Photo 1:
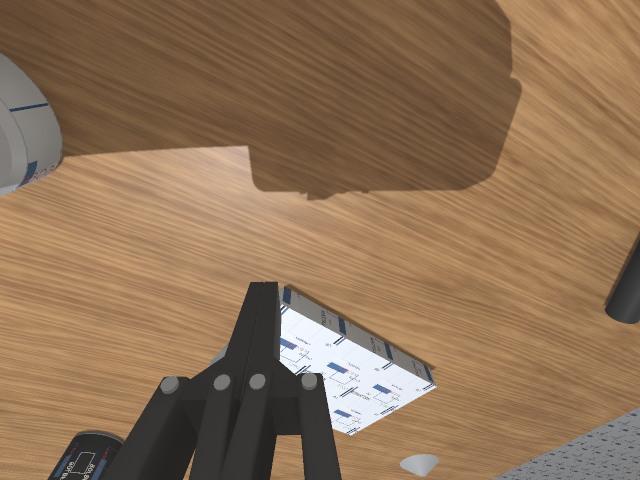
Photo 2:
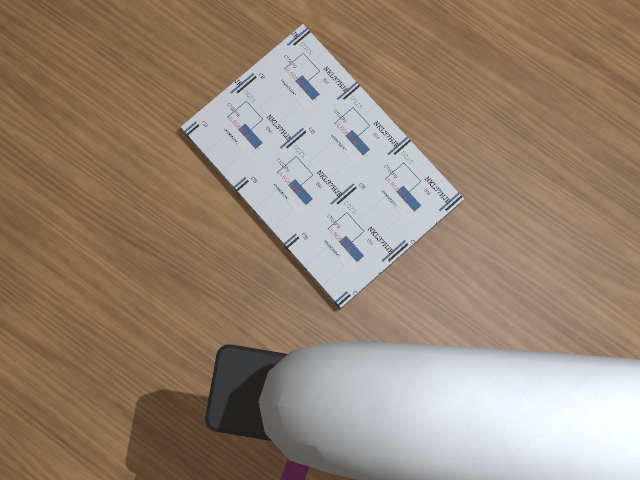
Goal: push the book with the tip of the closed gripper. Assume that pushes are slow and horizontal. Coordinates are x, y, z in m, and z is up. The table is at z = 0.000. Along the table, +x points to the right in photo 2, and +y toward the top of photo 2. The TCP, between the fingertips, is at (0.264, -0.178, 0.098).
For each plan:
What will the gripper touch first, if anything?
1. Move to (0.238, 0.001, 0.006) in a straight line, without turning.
The book
